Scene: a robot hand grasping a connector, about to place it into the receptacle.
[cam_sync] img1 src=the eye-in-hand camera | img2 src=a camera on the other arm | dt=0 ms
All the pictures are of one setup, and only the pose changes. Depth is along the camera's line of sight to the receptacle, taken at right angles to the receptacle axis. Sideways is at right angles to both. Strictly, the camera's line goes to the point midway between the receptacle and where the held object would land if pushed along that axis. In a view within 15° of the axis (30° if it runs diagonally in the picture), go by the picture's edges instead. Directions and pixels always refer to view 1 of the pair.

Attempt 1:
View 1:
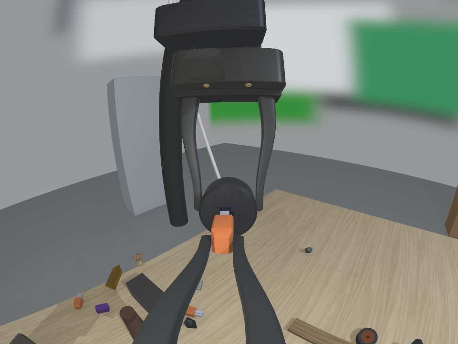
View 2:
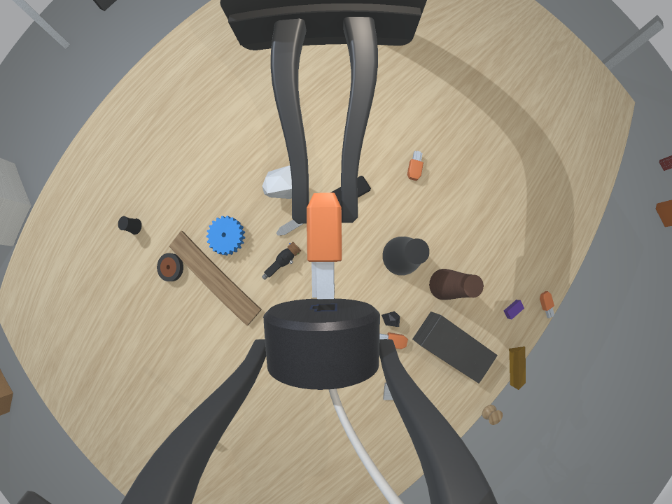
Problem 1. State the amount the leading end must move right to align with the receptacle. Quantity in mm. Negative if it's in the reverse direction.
0
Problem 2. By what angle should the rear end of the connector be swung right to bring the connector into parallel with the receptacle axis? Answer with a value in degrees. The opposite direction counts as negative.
0
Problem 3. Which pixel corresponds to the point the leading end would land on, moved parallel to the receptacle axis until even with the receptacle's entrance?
[225, 215]

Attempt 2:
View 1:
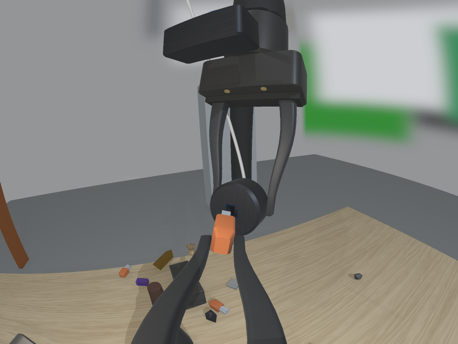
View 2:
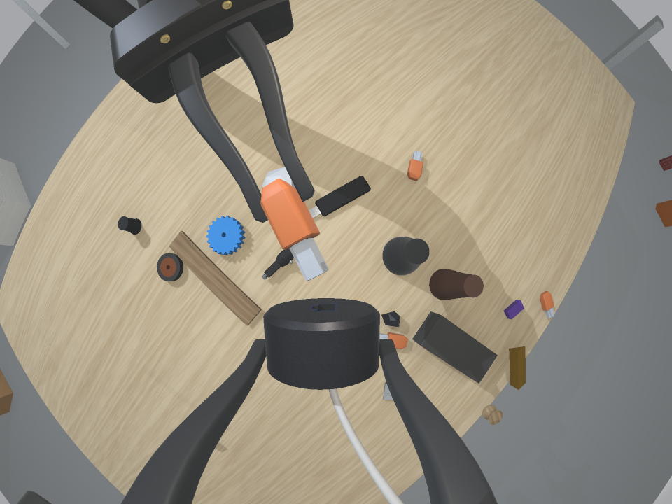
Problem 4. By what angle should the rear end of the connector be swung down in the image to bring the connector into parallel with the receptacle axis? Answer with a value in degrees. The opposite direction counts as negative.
-18
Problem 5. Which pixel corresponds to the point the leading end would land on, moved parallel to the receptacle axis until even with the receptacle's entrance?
[233, 212]

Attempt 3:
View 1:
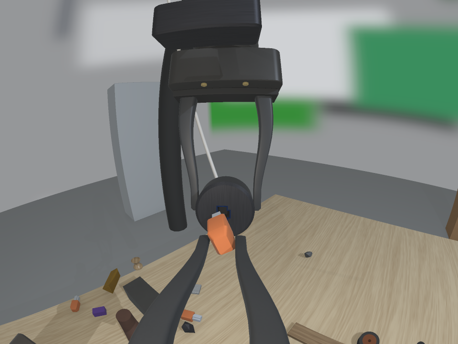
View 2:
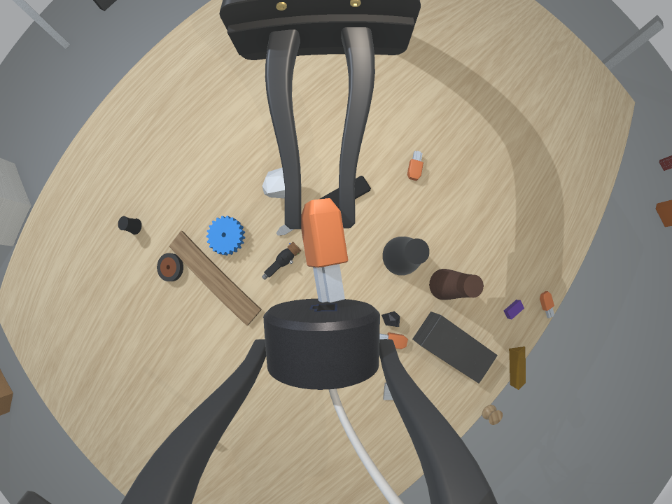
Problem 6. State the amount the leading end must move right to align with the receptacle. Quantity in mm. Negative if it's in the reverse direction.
+2
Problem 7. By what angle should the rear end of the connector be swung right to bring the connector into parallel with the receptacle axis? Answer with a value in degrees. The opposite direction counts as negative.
-8
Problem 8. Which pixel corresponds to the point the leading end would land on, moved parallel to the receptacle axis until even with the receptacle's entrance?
[219, 217]

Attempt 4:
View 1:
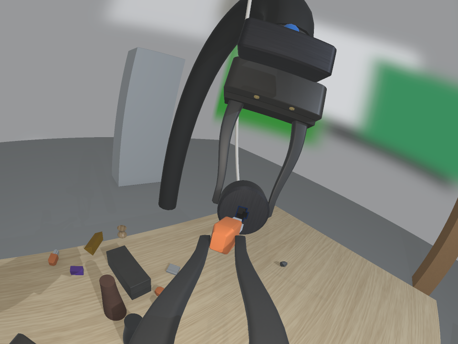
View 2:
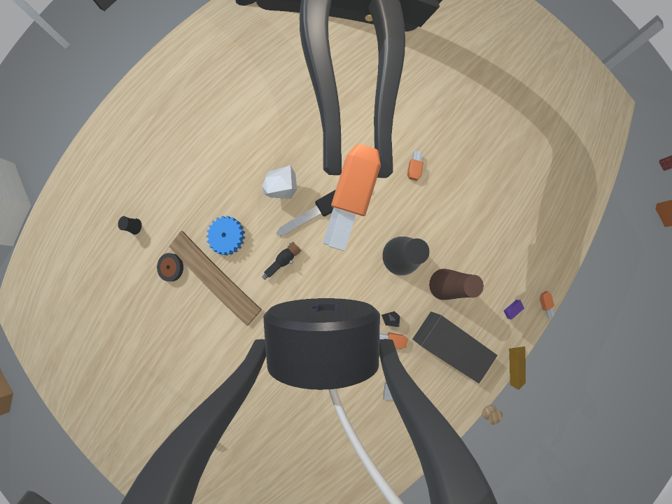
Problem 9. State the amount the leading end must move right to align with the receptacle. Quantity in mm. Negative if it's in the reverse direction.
+4
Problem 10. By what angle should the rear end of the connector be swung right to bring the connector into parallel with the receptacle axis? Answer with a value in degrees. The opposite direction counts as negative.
+15
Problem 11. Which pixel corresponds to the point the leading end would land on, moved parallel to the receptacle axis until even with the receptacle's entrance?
[236, 212]

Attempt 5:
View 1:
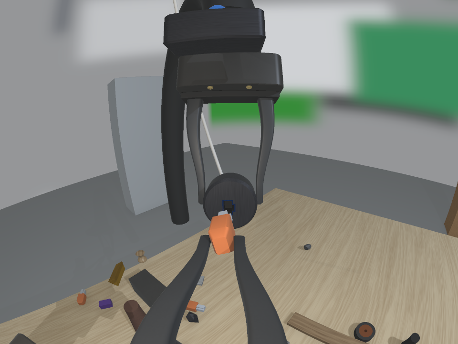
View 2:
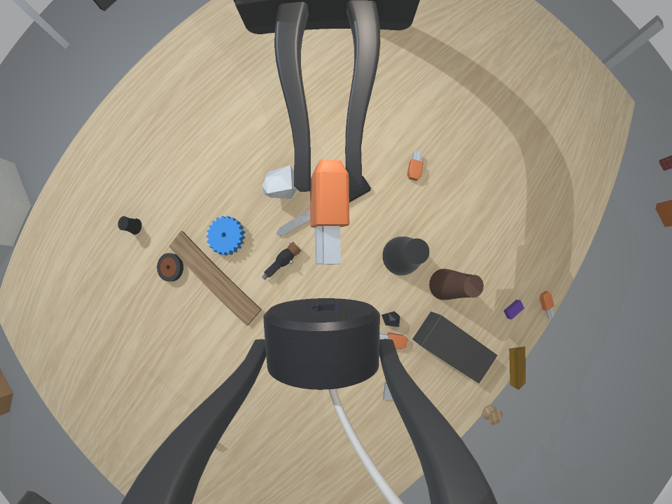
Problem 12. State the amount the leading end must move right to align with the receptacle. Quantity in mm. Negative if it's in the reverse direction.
+1
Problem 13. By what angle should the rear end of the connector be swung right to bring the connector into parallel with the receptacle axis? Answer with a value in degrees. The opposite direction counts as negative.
0
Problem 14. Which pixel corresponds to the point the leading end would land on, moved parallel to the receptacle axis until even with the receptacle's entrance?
[225, 208]
